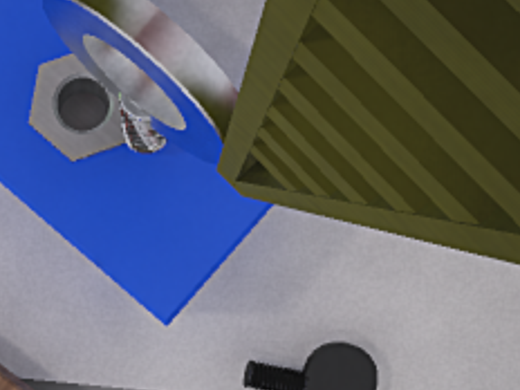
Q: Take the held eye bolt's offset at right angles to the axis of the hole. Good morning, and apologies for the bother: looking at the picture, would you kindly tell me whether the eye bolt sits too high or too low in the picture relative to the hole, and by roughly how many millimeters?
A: Too low, by 4.8 mm
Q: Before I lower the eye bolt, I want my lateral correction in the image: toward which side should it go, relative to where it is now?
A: The left.
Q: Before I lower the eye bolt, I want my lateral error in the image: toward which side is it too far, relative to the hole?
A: The right.
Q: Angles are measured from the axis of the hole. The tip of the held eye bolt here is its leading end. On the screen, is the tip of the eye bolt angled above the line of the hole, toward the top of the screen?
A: No
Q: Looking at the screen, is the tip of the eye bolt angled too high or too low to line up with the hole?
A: Too low
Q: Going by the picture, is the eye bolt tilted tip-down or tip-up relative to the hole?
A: tip-down
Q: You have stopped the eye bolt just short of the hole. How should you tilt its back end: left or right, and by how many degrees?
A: Right, 3.9°
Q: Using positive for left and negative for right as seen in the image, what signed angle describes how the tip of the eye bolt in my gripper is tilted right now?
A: -3.9°
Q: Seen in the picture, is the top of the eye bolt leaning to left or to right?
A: left
